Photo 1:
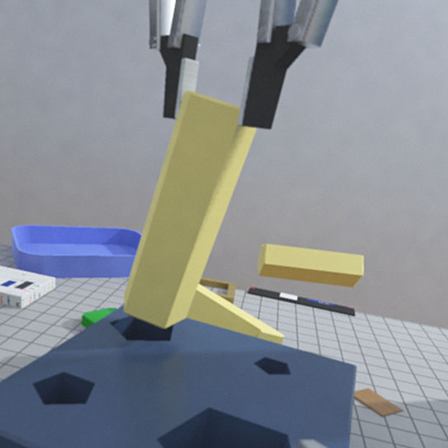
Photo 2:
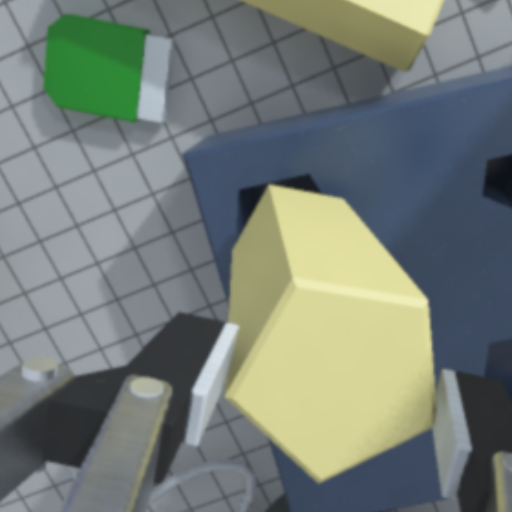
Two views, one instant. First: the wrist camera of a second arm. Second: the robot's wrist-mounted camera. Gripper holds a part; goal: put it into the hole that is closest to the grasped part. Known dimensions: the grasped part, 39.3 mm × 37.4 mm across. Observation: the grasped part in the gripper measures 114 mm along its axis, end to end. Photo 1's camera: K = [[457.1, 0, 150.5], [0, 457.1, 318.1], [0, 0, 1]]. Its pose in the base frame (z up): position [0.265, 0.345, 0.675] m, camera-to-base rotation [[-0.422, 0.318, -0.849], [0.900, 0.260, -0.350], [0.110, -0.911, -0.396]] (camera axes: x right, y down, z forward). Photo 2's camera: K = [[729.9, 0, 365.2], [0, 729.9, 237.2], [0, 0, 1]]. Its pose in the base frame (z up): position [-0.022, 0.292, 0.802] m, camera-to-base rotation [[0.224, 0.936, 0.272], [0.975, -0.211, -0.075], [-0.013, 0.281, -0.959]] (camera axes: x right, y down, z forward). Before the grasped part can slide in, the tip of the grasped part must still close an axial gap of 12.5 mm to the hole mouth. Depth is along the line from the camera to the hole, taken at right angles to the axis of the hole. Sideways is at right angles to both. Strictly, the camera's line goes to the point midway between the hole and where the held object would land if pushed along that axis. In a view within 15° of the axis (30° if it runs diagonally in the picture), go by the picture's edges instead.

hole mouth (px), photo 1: (143, 327)
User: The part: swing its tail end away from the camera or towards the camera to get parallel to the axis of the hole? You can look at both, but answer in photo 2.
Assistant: away
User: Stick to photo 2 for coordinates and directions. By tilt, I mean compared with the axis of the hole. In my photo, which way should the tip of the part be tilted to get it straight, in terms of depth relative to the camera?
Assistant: Toward the camera
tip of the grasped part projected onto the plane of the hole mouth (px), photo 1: (149, 330)
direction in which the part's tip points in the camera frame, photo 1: [-0.29, 0.86, 0.43]
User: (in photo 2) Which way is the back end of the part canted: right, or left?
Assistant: It's canted right.
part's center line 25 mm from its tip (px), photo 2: (302, 259)
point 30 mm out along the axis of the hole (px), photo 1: (149, 280)
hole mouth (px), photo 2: (286, 229)
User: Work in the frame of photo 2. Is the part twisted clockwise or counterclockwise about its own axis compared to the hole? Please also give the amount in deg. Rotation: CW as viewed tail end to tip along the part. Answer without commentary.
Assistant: clockwise, 26 degrees
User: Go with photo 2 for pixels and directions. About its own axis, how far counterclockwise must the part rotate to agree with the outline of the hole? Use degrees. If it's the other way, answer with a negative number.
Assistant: 26
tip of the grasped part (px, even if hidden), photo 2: (296, 241)
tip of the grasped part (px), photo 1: (151, 311)
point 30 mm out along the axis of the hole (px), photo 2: (275, 255)
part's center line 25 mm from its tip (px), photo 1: (164, 272)
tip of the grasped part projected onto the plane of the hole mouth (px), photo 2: (299, 230)
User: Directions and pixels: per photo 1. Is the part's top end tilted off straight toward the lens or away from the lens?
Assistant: Toward the lens, 3 degrees.
